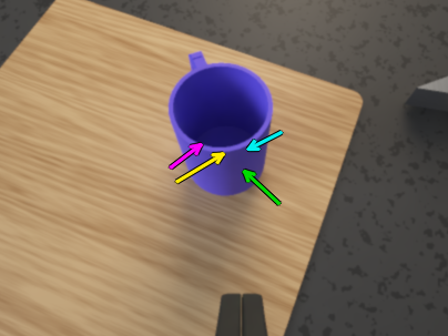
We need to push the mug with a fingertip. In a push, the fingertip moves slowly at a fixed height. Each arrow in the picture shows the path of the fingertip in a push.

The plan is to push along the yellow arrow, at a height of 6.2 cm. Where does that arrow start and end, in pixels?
From (177, 181) to (222, 154)

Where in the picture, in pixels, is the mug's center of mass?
(221, 134)

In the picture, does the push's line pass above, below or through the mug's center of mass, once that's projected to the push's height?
Below it

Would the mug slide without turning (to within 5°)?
No.
